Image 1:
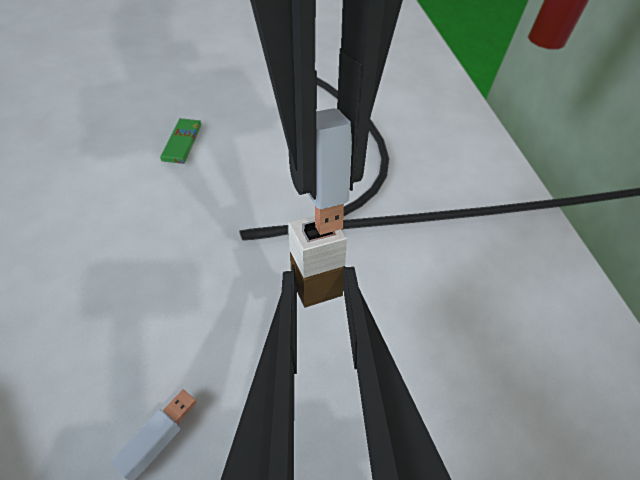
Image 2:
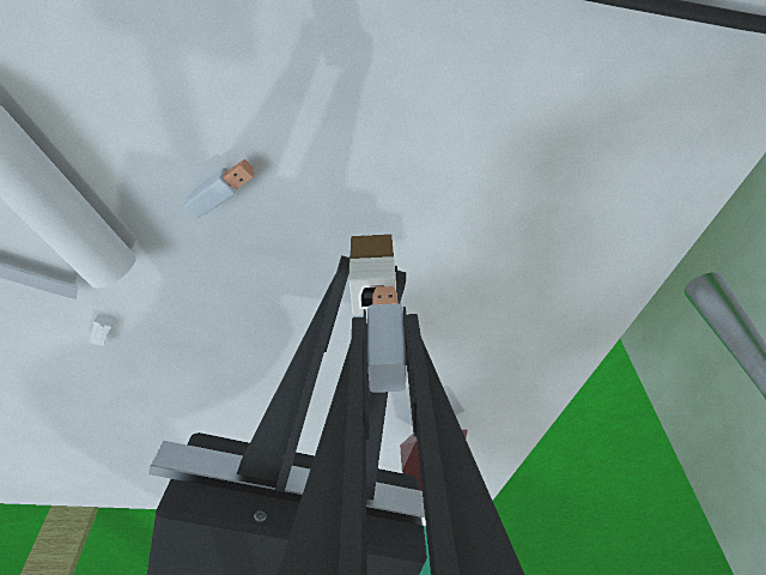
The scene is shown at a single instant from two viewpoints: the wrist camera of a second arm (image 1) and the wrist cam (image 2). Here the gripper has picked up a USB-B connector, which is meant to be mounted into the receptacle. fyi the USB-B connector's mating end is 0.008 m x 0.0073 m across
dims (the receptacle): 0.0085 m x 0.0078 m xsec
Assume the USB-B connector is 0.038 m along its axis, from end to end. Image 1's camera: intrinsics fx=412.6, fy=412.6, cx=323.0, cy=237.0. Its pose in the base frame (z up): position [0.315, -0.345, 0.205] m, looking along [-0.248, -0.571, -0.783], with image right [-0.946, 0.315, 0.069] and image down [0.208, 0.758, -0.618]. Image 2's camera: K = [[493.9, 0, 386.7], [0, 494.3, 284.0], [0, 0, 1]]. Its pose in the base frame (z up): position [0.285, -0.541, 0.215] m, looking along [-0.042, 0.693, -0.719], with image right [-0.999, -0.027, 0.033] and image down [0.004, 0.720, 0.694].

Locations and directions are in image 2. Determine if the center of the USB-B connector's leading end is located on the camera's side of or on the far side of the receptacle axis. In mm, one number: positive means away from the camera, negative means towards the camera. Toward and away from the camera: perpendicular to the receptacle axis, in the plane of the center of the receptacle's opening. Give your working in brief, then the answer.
Image 2: tip at [385, 295], receptacle at [373, 296]
Image 1: tip at [327, 225], receptacle at [317, 229]
Let g be the gap along the axis, d the offset away from image 2's camera, and s the offset to the right in image 2
s ≈ 3.9 mm
In image 2 it looks -0.4 mm out along the axis: 0.59 g + 0.81 d - 0.02 s = -0.4
In image 1 it looks 1.4 mm out along the axis: 0.75 g - 0.62 d + 0.24 s = 1.4
Solving: g = 0.2 mm, d = -0.5 mm
Final answer: -0.5

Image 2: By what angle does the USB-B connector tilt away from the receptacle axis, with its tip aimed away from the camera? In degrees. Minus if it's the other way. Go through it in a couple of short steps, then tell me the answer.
Tip at [385, 295]
30 mm back along its center line: [386, 357]
If it were straight, that would be at [388, 357]
The difference has a component of 0.5 px towards the camera
At about 2.64 px/mm, that's 0.5 / 2.64 = 0.2 mm
Its tail end leans asin(0.2 / 30) = 0° that way
Final answer: 0

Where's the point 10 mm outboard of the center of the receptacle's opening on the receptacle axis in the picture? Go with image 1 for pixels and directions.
[317, 205]

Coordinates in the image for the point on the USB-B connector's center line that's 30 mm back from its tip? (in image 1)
[327, 145]

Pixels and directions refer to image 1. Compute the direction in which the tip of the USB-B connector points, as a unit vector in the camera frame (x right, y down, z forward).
[0.00, 0.73, 0.68]

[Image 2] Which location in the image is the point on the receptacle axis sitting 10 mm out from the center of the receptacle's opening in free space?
[374, 315]

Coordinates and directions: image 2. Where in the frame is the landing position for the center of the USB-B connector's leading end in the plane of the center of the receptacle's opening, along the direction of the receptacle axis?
[385, 295]

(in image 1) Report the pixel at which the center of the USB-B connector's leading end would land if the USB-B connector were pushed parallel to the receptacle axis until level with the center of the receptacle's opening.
[327, 226]

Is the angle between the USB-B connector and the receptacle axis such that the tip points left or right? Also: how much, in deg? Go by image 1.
right, 1°

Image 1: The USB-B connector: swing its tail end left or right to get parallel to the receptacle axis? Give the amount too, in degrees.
right, 1°

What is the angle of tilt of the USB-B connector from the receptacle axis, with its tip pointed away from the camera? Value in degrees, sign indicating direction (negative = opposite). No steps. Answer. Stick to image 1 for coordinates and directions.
0
